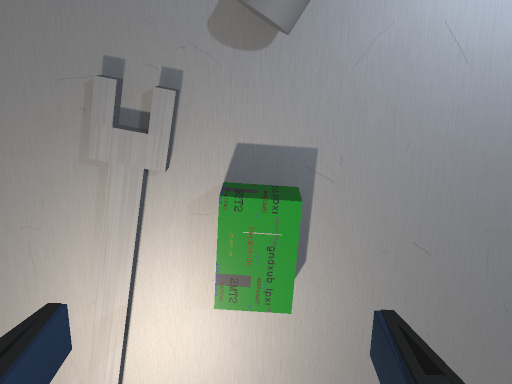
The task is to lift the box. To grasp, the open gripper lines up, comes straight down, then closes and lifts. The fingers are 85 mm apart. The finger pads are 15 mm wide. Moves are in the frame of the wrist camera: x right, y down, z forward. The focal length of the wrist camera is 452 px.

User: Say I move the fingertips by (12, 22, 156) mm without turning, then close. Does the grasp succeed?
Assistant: Yes

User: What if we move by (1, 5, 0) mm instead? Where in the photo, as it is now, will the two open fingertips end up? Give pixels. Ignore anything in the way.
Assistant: (72, 342) and (374, 349)

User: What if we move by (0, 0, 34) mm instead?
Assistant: (109, 297) and (347, 302)
